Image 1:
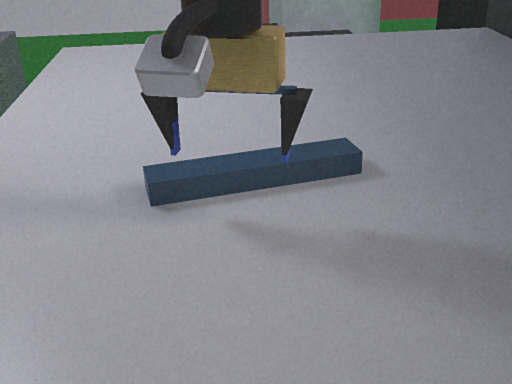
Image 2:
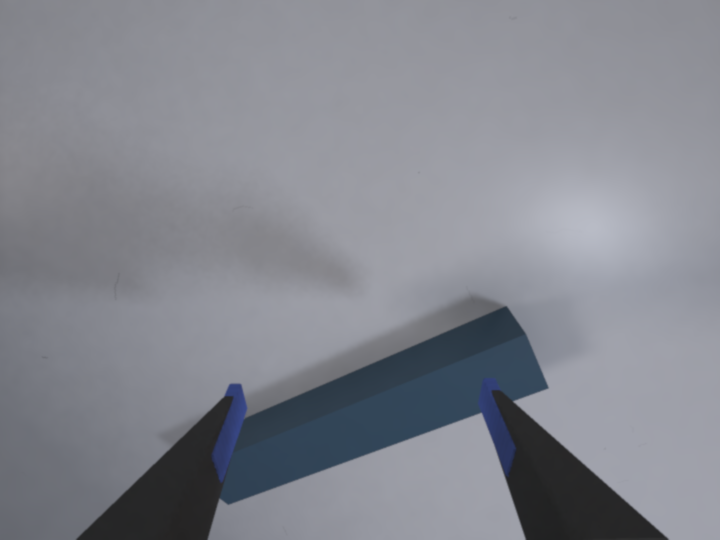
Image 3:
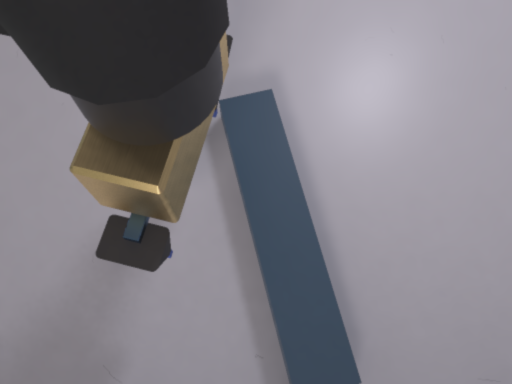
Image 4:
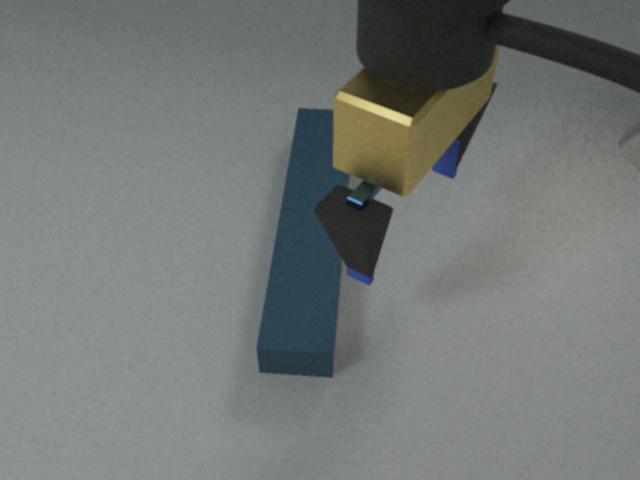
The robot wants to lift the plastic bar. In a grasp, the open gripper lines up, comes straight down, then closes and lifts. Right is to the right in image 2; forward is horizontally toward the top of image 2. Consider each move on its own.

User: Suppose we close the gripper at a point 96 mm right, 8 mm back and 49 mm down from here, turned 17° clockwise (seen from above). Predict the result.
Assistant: It slips out as the fingers close.

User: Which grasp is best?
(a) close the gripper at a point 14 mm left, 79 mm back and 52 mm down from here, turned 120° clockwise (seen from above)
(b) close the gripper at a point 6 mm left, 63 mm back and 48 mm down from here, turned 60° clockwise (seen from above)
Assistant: (b)

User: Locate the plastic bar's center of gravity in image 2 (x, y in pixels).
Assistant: (352, 415)
